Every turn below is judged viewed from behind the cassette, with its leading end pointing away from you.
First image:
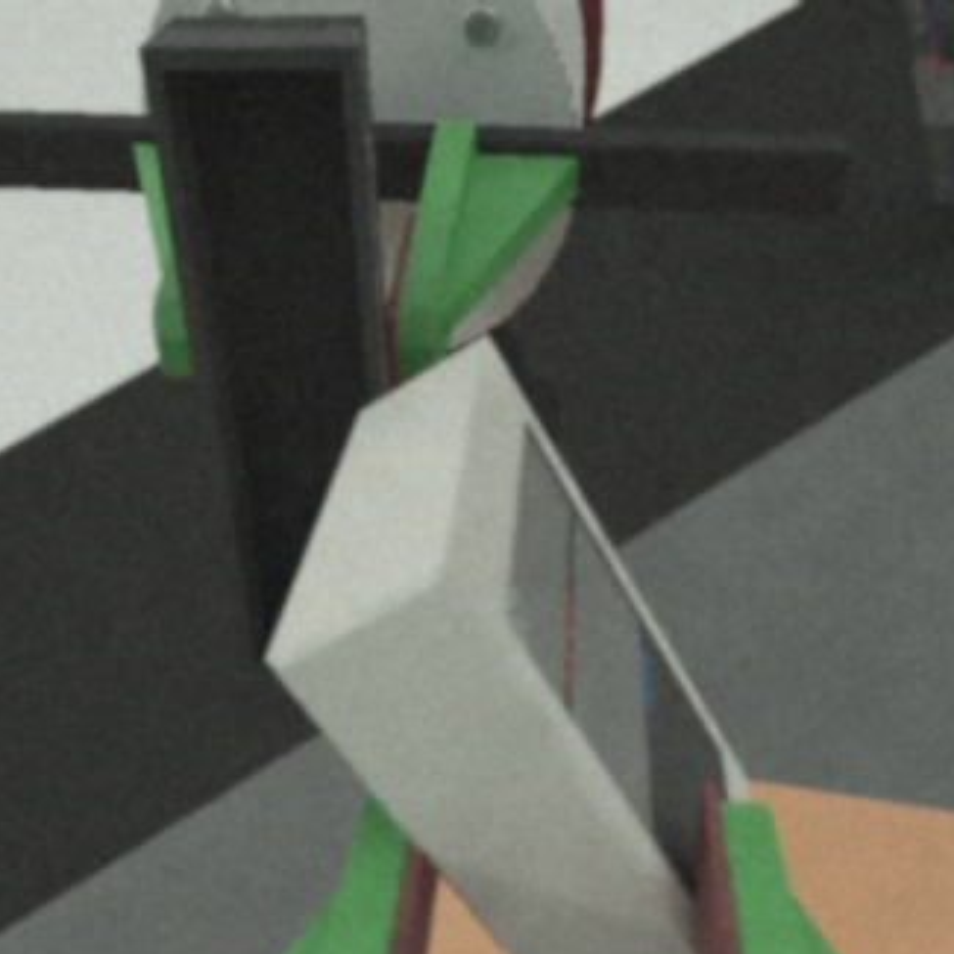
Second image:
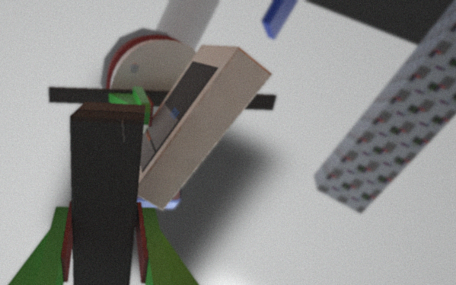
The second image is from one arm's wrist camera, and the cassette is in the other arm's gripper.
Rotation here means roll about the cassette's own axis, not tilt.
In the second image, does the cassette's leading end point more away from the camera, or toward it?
toward
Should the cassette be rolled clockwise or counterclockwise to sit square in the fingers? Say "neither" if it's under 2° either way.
clockwise
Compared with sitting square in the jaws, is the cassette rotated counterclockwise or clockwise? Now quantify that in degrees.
counterclockwise, 30°
